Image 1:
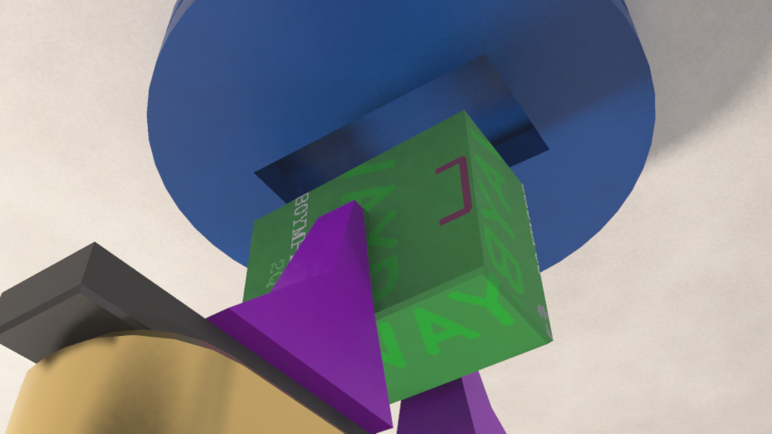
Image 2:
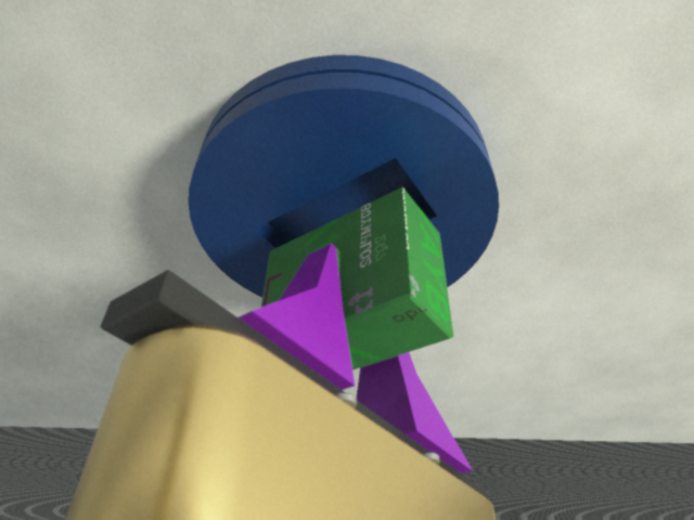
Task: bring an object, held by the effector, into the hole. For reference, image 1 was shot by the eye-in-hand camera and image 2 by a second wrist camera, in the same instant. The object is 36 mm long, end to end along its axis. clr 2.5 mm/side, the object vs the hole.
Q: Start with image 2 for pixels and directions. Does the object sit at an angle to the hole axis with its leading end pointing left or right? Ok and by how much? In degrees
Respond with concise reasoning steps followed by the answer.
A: Leading end at (352,240)
30 mm back along its center line: (351,325)
If it were straight, that would be at (352,324)
The difference has a component of 1.0 px left
At about 3.86 px/mm, that's 1.0 / 3.86 = 0.3 mm
Its rear end leans asin(0.3 / 30) = 1° that way, so its leading end points right
Final answer: 1 deg right

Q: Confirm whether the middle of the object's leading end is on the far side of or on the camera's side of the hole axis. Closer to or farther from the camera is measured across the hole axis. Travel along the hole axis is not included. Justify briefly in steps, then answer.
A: Image 2: leading end at (352,240), hole at (344,222)
Image 1: leading end at (386,201), hole at (399,161)
Let g be the gap along the axis, d the offset away from image 2's camera, and s the offset to the right in image 2
s ≈ 2.6 mm
In image 2 it looks 5.4 mm out along the axis: 0.7 g + 0.72 d - 0.01 s = 5.4
In image 1 it looks 7.4 mm out along the axis: 0.68 g - 0.74 d - 0.03 s = 7.4
Solving: g = 9.3 mm, d = -1.5 mm
Final answer: camera's side

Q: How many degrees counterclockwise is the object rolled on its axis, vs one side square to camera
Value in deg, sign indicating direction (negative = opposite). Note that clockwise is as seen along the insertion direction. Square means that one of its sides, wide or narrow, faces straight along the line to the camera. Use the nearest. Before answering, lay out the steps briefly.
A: Across its leading end, its midline runs from (294,267) to (419,210)
Square to the camera, that would run from (277,239) to (428,242)
So it's rolled about 35° counterclockwise
Final answer: +35

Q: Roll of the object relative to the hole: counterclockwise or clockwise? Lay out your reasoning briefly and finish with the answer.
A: Across its leading end, its midline runs from (294,267) to (419,210)
Matched to the hole, that would run from (293,266) to (420,211)
So it's rolled about 2° counterclockwise
Final answer: counterclockwise

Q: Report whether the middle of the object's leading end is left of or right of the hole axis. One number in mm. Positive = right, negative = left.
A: +2.6

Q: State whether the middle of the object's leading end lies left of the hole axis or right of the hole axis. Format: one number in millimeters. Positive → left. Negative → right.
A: -2.6

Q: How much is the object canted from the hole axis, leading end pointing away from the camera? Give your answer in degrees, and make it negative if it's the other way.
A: -1

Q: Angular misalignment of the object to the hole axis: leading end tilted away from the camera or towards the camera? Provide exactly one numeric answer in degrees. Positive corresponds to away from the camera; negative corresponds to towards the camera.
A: -1
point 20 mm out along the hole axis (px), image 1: (401,237)
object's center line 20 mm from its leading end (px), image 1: (387,282)
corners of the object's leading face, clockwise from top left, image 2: (273,250), (401,188), (436,231), (313,283)
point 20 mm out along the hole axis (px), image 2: (343,271)
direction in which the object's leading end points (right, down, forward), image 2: [0.01, -0.75, 0.66]
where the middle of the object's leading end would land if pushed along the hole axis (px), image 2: (352,219)
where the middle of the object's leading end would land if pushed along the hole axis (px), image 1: (386,167)

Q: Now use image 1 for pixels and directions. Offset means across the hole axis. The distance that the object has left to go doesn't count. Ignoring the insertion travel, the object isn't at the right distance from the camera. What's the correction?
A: Bring it closer to the camera.

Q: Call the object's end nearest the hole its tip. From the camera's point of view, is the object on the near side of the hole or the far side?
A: The far side.
